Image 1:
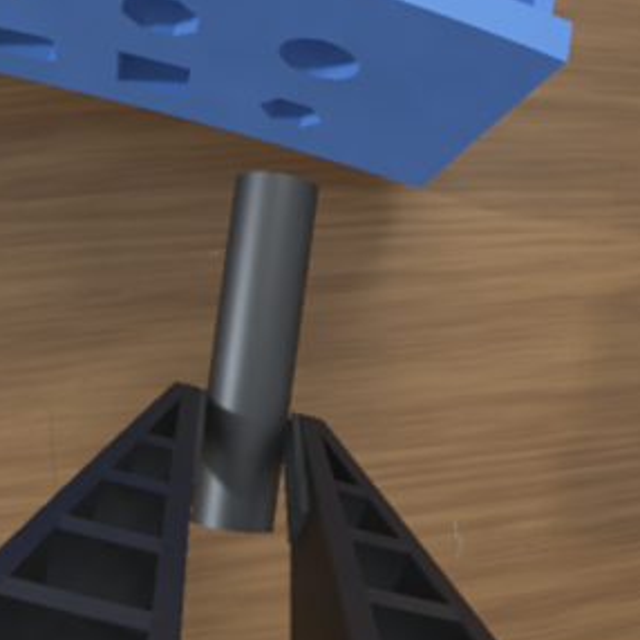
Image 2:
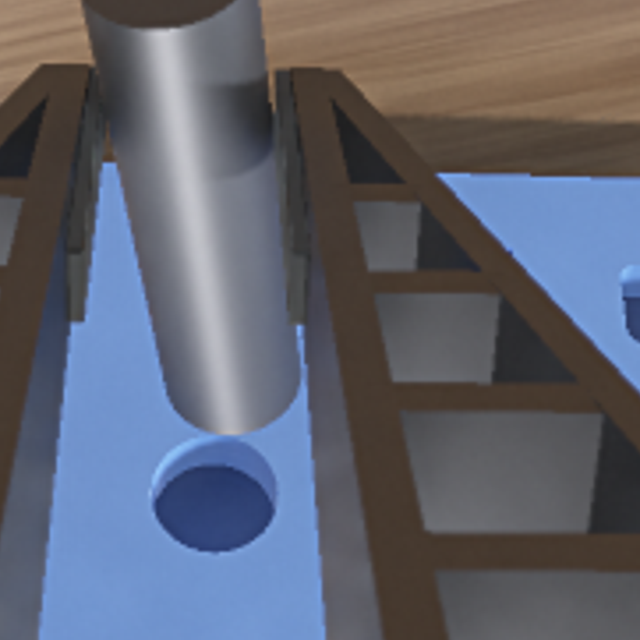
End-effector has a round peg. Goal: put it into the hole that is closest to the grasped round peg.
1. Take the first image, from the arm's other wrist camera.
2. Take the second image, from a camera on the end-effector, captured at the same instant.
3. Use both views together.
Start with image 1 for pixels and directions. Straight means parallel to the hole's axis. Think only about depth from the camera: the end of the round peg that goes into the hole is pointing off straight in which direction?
Toward the camera
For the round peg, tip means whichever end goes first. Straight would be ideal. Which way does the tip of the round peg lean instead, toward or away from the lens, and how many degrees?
Toward the lens, 5°
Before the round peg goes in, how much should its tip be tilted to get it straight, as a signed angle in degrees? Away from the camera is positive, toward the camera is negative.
+5°
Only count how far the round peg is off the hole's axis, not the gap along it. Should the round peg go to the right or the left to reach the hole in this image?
The right
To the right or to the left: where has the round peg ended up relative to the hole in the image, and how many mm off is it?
To the left, 1.4 mm
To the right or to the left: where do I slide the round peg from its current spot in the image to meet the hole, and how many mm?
To the right, 1.4 mm
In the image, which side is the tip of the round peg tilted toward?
Left
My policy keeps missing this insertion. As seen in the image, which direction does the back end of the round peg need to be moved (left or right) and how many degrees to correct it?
Left, 6 degrees
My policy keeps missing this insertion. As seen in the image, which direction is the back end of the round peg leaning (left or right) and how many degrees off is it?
Right, 6 degrees
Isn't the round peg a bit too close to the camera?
No
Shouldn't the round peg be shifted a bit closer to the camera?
Yes
